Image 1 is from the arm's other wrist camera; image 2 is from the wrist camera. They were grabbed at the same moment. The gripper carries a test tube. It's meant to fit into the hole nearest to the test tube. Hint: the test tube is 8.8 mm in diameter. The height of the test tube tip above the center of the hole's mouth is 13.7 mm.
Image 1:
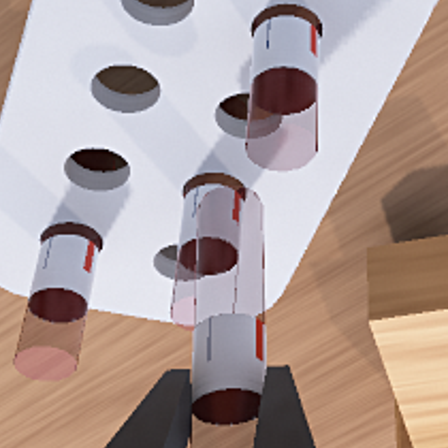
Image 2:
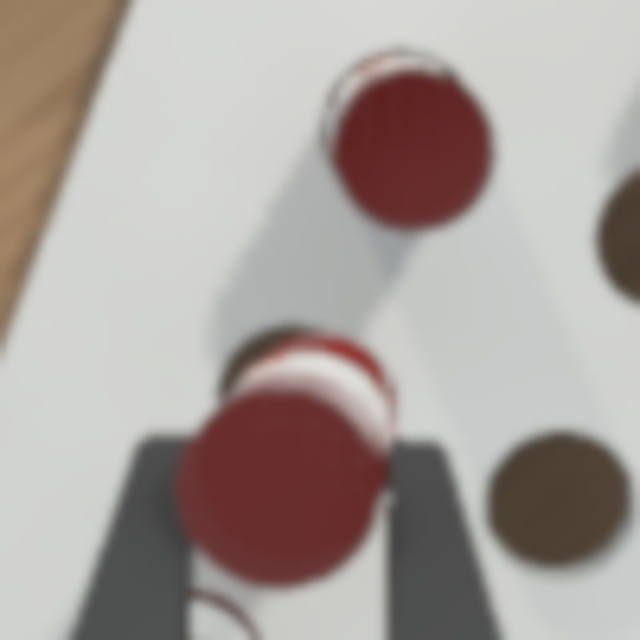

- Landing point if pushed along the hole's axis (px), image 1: (237, 125)
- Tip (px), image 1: (230, 202)
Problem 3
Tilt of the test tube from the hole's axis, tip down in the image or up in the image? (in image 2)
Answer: Down
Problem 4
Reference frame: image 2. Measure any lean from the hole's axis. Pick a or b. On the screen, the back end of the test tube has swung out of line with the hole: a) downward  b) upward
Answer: b
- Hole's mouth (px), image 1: (248, 116)
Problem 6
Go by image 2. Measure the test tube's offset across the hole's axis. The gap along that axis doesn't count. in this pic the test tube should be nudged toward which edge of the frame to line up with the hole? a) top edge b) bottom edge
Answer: b
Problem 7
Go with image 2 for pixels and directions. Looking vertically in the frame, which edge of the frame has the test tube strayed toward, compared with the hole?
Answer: The top edge
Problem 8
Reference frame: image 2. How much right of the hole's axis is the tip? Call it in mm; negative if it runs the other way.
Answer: 2
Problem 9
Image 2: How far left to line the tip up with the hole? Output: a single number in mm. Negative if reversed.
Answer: 2
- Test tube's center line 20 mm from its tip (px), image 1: (229, 344)
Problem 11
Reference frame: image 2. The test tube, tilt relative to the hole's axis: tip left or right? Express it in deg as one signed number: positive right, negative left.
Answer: 3
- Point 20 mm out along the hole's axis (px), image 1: (239, 233)
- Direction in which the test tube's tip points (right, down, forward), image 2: [0.05, -0.11, 0.99]
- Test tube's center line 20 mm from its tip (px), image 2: (302, 446)
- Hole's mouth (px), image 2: (292, 401)
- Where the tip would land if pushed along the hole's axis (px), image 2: (321, 373)
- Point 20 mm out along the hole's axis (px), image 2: (291, 459)
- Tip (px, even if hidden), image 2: (323, 409)
